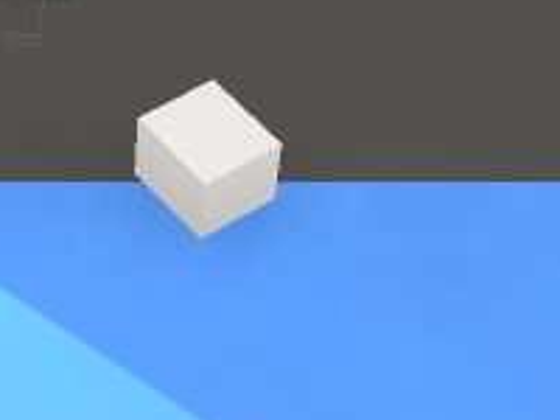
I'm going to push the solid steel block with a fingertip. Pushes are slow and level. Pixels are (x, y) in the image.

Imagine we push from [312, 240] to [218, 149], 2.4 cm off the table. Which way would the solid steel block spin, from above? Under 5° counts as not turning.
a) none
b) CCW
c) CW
a
